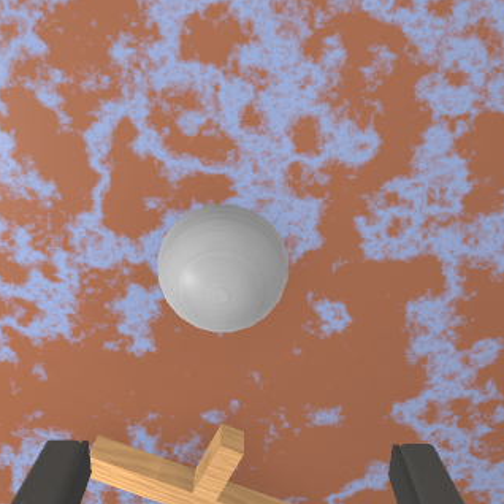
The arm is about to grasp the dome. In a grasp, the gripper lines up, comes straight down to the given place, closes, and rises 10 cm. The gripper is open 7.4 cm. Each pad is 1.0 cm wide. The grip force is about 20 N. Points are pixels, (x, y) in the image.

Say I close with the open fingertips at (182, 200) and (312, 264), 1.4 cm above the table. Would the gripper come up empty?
Yes
